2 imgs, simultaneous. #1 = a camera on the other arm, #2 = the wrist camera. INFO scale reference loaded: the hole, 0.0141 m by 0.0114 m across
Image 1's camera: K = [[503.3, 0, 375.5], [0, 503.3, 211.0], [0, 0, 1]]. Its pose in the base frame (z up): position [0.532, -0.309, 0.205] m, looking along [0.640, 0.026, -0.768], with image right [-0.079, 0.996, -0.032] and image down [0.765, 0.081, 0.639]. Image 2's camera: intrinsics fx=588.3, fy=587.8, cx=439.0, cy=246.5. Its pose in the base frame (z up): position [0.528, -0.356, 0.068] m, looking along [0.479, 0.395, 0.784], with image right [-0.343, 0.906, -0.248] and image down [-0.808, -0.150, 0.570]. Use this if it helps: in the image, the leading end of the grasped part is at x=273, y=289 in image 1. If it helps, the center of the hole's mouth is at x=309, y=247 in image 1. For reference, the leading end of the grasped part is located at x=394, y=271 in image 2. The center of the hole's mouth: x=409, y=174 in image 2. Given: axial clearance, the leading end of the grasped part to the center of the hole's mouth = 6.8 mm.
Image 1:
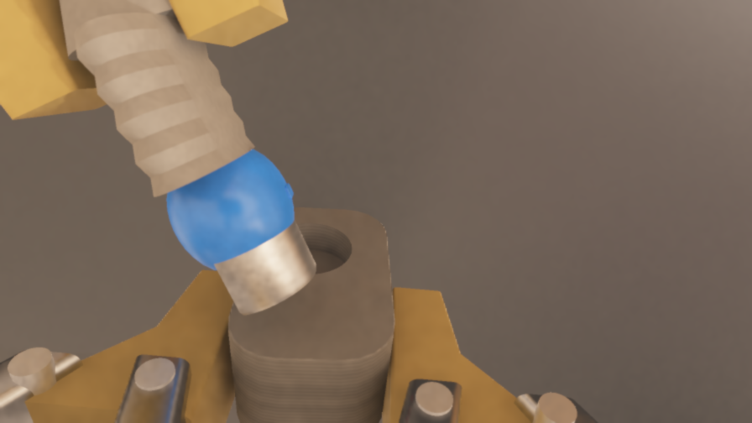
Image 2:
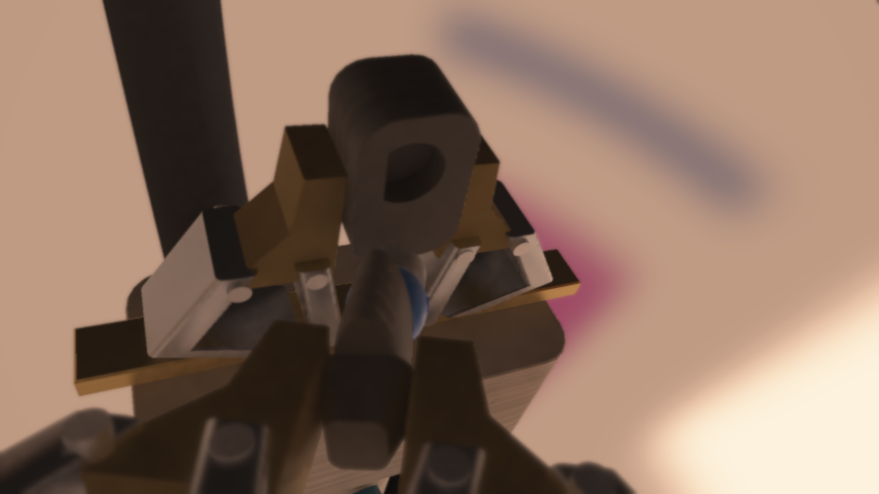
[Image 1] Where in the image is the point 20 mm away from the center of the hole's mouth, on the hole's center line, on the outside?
x=311, y=136
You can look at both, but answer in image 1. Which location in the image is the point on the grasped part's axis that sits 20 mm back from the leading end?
x=200, y=144
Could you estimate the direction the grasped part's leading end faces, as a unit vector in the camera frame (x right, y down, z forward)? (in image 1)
[0.39, 0.89, 0.24]
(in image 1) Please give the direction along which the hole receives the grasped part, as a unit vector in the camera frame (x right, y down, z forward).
[-0.08, 0.84, 0.54]
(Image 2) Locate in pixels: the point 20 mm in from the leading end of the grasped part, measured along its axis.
x=380, y=337
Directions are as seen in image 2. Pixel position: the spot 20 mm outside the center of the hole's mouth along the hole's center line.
x=452, y=256
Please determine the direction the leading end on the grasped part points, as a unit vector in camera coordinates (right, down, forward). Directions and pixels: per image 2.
[0.05, -0.51, 0.86]
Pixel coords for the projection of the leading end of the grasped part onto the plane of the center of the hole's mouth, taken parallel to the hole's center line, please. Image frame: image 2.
x=383, y=245
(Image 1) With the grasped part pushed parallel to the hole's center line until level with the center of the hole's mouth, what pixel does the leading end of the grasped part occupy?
x=275, y=327
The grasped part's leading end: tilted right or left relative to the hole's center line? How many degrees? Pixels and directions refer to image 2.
Right, 17 degrees
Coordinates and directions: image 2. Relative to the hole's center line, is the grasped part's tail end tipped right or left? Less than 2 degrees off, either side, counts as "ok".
Left
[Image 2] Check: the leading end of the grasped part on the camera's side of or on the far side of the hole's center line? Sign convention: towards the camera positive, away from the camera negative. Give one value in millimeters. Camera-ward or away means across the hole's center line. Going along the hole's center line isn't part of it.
-15.7
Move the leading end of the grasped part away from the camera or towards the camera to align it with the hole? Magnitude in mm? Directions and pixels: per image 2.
Towards, 15.7 mm
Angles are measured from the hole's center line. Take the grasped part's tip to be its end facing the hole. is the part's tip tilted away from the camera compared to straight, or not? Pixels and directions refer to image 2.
yes
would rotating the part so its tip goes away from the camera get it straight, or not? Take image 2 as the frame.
no
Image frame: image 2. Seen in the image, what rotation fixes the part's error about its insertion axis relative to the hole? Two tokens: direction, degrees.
clockwise 6
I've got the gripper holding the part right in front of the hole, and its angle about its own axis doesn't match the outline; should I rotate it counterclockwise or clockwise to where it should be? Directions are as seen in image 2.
Rotate it 6° clockwise.
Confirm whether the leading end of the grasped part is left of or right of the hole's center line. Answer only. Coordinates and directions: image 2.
Left
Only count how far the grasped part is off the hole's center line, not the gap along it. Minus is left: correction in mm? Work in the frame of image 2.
10.1 mm
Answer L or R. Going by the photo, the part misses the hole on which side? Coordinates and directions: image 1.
L
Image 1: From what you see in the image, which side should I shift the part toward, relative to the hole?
The right
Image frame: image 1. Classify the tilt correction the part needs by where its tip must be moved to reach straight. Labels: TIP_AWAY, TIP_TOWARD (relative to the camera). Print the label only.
TIP_AWAY
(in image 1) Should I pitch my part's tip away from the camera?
Yes.
